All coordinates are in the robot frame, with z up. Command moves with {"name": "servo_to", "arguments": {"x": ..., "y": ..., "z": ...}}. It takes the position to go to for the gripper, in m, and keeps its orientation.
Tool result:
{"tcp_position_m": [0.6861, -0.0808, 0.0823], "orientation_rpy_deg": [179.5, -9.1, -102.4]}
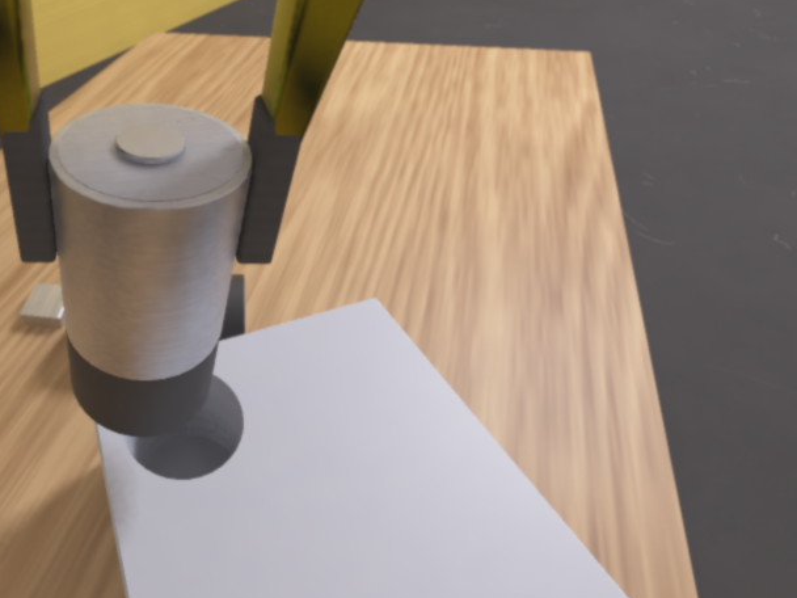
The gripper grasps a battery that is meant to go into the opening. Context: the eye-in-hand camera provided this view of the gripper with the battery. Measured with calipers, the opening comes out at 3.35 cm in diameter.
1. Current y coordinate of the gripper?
-0.0808 m
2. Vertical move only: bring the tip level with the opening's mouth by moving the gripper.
{"name": "servo_to", "arguments": {"x": 0.6861, "y": -0.0808, "z": 0.0543}}
